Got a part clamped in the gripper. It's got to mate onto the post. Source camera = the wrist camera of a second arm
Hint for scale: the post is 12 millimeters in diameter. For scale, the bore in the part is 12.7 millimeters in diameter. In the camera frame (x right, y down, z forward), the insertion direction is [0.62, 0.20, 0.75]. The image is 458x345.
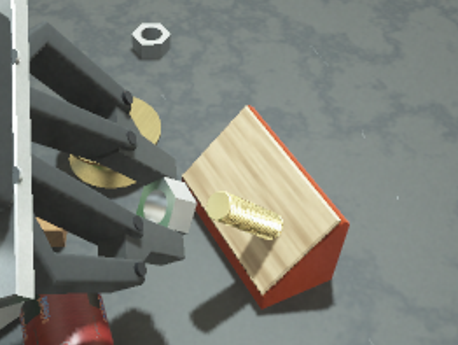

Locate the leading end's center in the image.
(176, 212)
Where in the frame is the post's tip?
(218, 205)
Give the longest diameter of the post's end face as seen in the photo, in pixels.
31 px
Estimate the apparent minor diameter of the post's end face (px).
24 px
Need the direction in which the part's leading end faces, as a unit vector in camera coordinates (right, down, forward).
[0.74, 0.15, 0.65]
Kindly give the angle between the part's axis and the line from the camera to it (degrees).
49°
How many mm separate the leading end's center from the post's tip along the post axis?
16.1 mm
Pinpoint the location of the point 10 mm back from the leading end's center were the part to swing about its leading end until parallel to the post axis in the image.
(158, 205)
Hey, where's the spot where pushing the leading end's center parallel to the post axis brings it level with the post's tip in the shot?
(202, 221)
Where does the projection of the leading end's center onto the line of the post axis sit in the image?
(192, 195)
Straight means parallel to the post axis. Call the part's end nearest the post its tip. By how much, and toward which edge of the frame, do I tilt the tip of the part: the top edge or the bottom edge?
5° toward the bottom edge
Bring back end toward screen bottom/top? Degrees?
Toward screen top, 5°
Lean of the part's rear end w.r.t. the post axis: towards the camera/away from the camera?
away
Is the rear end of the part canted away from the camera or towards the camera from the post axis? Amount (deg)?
away, 8°
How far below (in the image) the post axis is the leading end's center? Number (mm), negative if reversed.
+7.8
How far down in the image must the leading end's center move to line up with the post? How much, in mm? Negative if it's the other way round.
-7.8
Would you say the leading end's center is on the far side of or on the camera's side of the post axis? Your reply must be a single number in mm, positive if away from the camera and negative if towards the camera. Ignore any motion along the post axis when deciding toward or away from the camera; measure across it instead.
+4.3
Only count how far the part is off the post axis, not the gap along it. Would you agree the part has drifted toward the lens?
No
